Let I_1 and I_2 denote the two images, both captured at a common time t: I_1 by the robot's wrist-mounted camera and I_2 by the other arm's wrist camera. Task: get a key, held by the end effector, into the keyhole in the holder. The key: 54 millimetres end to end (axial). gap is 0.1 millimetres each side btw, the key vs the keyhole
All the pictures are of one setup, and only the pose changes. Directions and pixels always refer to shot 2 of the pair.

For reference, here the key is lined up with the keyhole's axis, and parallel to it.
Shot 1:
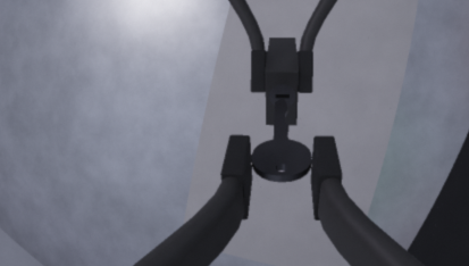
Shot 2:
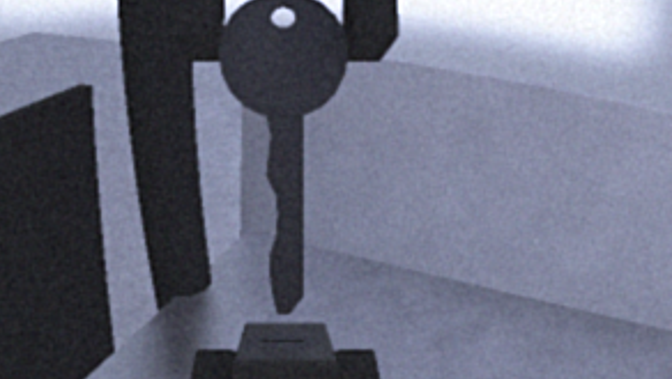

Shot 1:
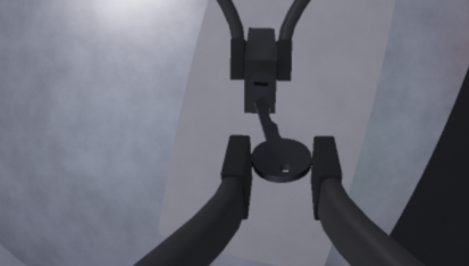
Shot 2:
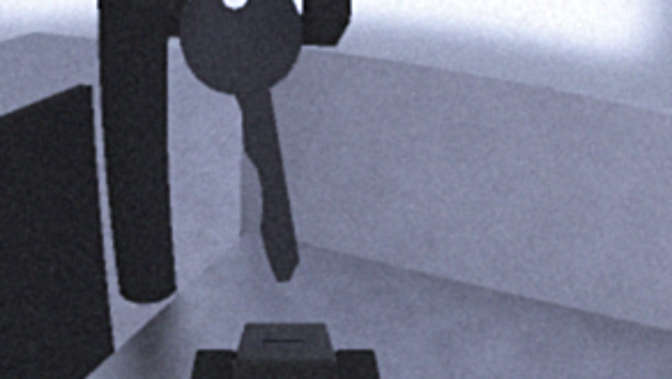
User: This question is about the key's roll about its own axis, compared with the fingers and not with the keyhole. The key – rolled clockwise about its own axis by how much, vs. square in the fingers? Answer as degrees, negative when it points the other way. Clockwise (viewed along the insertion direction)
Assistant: 0
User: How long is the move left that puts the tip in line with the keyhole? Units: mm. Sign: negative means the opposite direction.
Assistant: 0.0
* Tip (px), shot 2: (283, 281)
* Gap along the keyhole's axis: 9.7 mm

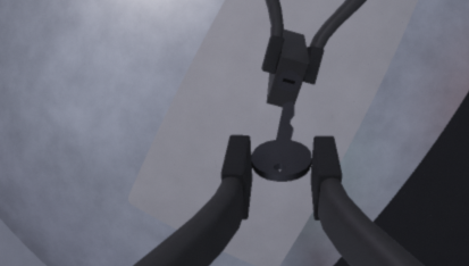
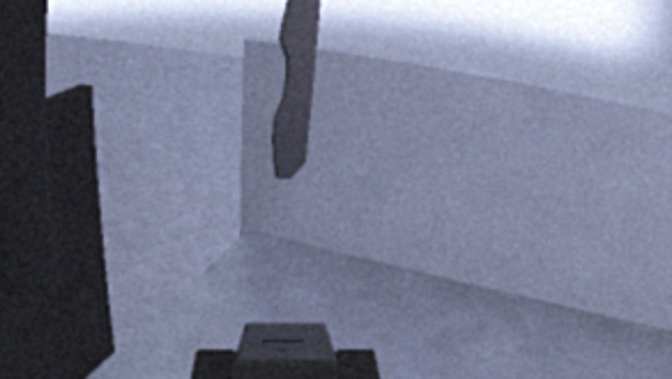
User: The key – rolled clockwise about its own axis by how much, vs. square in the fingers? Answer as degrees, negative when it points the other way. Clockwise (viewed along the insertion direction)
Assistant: -1
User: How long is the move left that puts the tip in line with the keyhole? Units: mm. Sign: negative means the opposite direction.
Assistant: -0.1
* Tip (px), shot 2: (282, 178)
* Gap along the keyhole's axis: 27.1 mm
